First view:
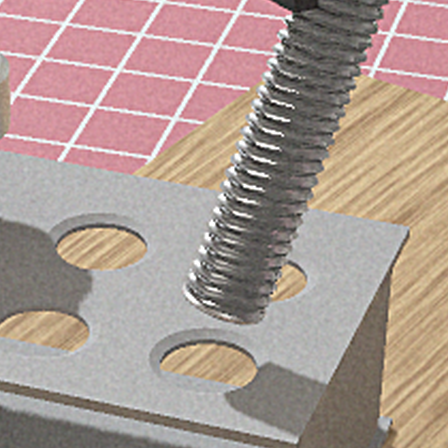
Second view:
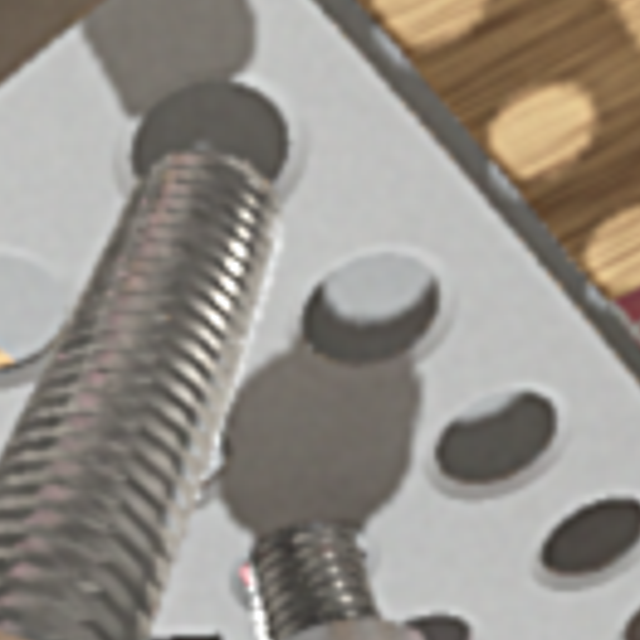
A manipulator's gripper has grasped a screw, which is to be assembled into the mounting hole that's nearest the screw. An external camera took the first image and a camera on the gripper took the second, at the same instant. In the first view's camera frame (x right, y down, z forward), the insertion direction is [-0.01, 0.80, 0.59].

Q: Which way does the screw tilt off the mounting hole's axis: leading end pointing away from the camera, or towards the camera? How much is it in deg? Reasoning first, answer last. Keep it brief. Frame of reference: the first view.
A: If it were straight, the screw would be seen about 58° from end-on
It's seen about 71° from end-on
Its tail end leans 71 - 58 = 13° away from the camera, so its leading end points towards the camera
Final answer: Towards, 13°
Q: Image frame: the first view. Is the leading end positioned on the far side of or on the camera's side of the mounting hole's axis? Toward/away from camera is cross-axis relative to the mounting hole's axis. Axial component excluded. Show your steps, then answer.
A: The first view: leading end at [222, 306], mounting hole at [208, 360]
The second view: leading end at [208, 212], mounting hole at [212, 156]
Let g be the gap along the axis, d the offset away from the first view's camera, and s the offset to the right in the first view
s ≈ 1.9 mm
In the first view it looks 9.6 mm out along the axis: 0.83 g + 0.55 d = 9.6
In the second view it looks -2.1 mm across the axis (right is positive): -0.77 d - 0.64 s = -2.1
Solving: g = 10.8 mm, d = 1.1 mm
Final answer: Far side
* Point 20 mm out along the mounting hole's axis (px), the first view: [212, 264]
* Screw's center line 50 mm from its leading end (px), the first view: [323, 42]
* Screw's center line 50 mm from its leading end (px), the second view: [52, 585]
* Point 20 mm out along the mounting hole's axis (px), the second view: [247, 266]
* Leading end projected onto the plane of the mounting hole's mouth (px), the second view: [191, 156]
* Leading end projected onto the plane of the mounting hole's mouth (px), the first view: [219, 357]
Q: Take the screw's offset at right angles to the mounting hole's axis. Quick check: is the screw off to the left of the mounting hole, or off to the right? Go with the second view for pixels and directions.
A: It's off to the left.
